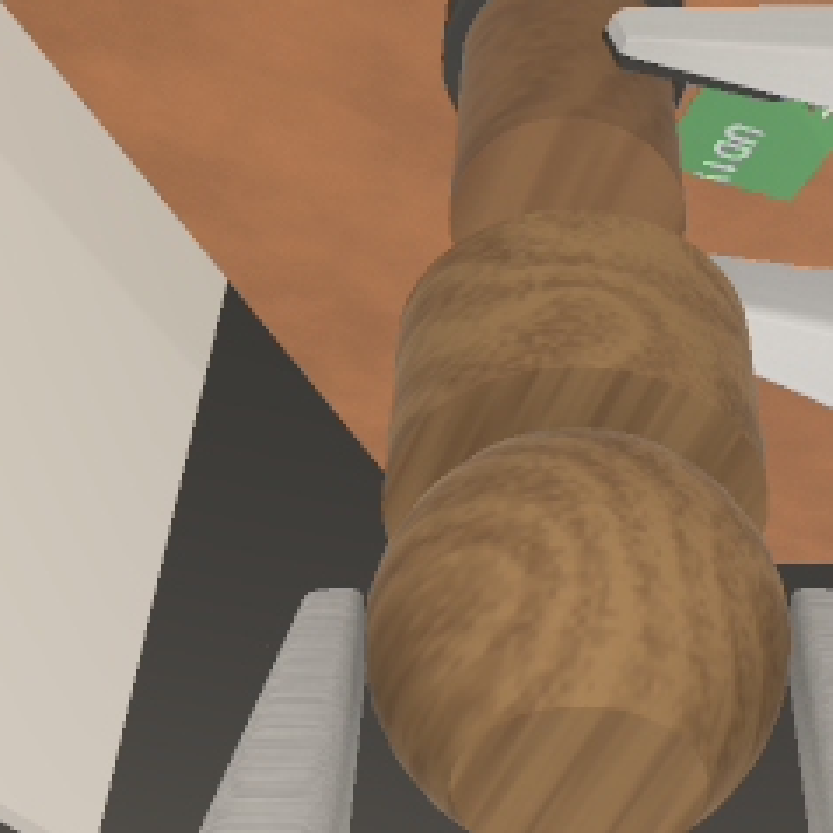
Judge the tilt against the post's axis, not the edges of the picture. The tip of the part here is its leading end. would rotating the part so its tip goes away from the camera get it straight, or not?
yes
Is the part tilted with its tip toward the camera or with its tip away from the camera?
It's tilted 5° with its tip toward the camera.
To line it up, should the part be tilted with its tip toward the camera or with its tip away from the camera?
Tilt it 5° with its tip away from the camera.
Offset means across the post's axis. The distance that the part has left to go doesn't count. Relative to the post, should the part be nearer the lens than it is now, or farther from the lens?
Farther
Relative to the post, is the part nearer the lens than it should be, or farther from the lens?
Nearer
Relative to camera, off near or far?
Near
